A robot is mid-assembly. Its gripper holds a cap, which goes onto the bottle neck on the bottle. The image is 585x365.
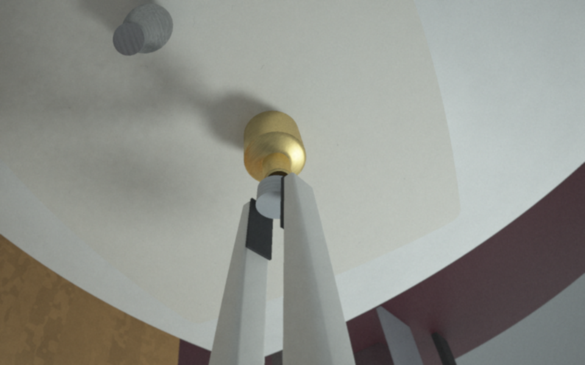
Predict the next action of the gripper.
Swing the cap's back end 7 degrees right and 7 degrees towards the camera, pivoting on its leading end. Shift the cap 1.6 mm right and 4.5 mm away from the camera. Then slide it straight on.
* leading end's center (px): (276, 189)
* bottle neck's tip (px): (278, 180)
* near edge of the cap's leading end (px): (274, 175)
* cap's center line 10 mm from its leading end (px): (276, 203)
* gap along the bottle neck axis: 13.6 mm
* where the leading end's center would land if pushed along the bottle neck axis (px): (274, 174)
